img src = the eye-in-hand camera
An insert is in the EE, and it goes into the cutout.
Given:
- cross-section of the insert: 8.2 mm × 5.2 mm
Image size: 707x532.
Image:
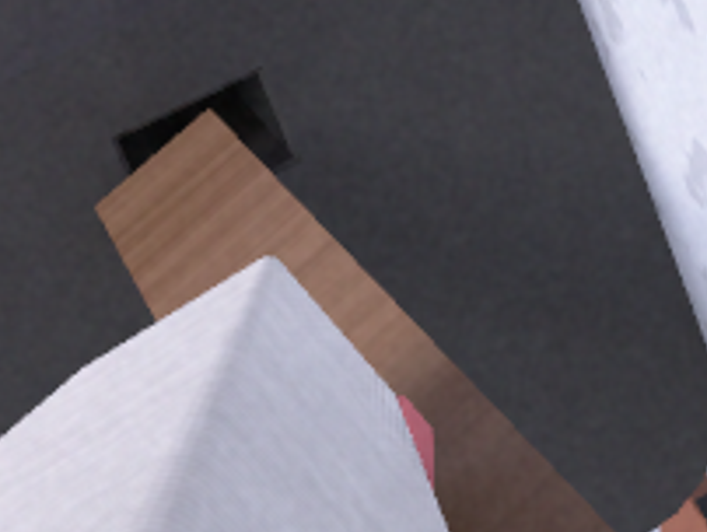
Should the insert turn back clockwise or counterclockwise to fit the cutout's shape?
clockwise

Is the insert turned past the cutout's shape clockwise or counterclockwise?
counterclockwise

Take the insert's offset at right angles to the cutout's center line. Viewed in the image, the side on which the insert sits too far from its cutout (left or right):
Left

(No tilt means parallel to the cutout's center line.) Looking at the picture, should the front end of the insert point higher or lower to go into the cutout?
higher

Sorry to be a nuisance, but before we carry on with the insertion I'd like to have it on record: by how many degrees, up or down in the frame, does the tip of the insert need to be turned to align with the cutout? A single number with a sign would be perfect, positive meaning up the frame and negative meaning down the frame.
+5°

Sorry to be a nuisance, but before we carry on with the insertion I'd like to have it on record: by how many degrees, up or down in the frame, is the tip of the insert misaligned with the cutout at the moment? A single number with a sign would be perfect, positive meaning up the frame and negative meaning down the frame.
-5°

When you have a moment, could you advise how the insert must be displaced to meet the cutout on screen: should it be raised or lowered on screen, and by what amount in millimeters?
Raised, 2.0 mm

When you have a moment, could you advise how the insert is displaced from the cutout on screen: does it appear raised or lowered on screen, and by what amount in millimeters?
Lowered, 2.0 mm

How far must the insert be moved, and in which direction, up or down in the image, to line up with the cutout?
2.0 mm up

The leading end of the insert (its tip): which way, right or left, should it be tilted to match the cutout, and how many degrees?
Left, 2°

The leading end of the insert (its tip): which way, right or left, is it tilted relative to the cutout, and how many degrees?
Right, 2°

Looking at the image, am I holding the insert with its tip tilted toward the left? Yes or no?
No
